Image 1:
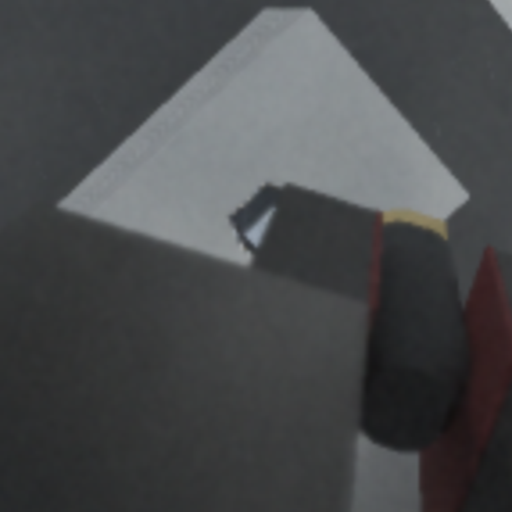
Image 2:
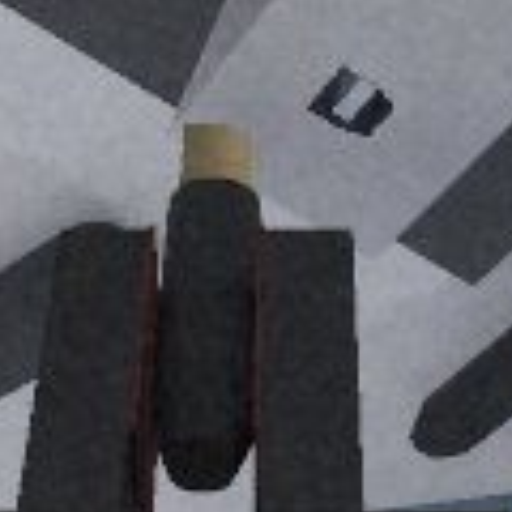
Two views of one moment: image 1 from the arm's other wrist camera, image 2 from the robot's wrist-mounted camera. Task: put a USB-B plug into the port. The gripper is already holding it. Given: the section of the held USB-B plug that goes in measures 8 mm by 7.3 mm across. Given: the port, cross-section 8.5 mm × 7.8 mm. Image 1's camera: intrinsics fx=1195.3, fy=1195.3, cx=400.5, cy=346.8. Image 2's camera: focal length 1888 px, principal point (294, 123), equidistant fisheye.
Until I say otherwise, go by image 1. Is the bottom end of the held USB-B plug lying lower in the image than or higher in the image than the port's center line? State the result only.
Lower
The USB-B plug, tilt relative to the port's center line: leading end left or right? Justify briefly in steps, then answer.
Leading end at (403, 243)
30 mm back along its center line: (403, 326)
If it were straight, that would be at (493, 302)
The difference has a component of 85.7 px left
At about 10.44 px/mm, that's 85.7 / 10.44 = 8.2 mm
Its tail end leans asin(8.2 / 30) = 16° that way, so its leading end points right
Answer: Right
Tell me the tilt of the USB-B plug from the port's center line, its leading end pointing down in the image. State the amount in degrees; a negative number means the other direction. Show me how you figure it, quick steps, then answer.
Leading end at (403, 243)
30 mm back along its center line: (403, 326)
If it were straight, that would be at (493, 302)
The difference has a component of 20.4 px down in the image
At about 10.61 px/mm, that's 20.4 / 10.61 = 1.9 mm
Its tail end leans asin(1.9 / 30) = 4° that way, so its leading end points up in the image
Answer: -4
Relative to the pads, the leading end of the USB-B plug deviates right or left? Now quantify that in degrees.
0°
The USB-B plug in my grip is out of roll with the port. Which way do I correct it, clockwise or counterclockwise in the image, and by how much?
Clockwise, by 31°.
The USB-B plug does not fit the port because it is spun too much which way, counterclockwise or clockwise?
counterclockwise
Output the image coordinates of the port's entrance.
(272, 223)
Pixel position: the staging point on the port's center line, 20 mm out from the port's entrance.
(306, 256)
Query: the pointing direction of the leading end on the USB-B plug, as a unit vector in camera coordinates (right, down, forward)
[0.00, -0.33, 0.94]
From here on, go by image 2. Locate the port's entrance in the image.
(353, 104)
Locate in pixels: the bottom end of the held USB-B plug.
(218, 152)
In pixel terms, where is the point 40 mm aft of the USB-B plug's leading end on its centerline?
(205, 392)
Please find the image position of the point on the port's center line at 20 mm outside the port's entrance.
(311, 228)
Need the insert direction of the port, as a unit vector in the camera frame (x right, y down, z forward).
[0.24, -0.65, 0.72]
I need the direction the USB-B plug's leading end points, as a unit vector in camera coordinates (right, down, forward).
[0.00, -0.55, 0.83]
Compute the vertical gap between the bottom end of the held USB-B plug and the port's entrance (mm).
8.1 mm
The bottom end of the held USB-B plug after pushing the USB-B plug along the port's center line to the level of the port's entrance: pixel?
(237, 105)
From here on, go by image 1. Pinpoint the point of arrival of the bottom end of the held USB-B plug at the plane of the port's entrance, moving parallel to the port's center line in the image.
(384, 230)
